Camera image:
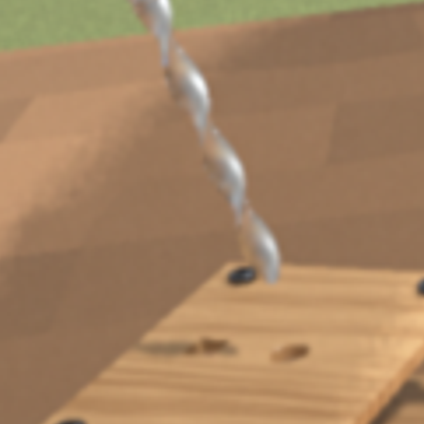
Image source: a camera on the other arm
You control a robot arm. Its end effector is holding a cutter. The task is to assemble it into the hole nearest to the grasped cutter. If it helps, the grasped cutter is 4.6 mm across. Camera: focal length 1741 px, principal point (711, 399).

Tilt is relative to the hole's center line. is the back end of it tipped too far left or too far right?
left

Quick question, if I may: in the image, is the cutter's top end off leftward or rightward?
It is off 10° leftward.

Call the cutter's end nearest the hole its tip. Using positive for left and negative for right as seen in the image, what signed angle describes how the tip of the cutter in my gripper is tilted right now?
-10°

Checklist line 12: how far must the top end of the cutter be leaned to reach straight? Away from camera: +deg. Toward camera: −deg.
-9°
